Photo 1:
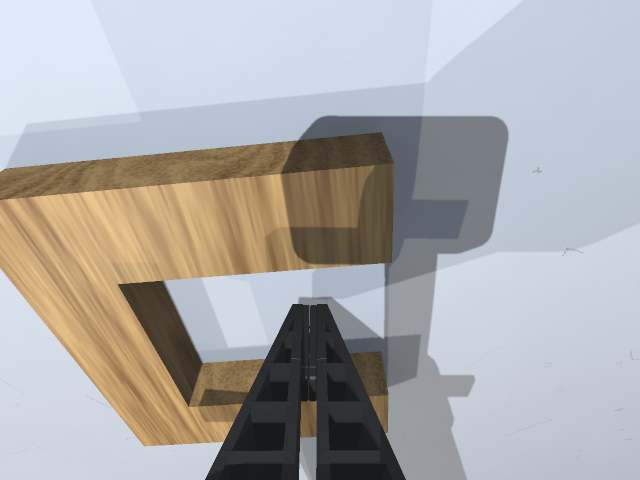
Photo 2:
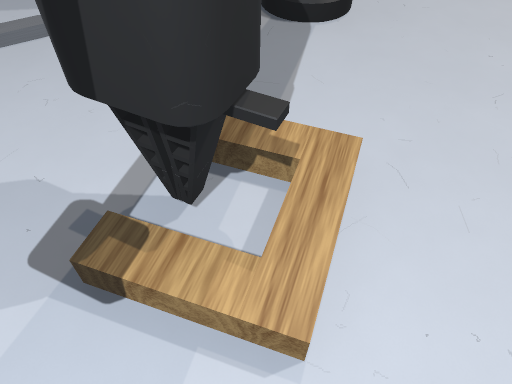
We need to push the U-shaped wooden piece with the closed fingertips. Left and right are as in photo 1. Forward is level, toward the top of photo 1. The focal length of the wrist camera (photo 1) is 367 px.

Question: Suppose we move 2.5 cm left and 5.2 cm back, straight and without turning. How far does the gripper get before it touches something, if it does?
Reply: About 3.1 cm

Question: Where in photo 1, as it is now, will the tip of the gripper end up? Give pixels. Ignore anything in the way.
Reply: [253, 397]

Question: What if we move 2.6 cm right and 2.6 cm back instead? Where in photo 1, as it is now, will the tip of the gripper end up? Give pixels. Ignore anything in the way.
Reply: [375, 361]

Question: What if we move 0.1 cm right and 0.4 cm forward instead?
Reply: [313, 308]
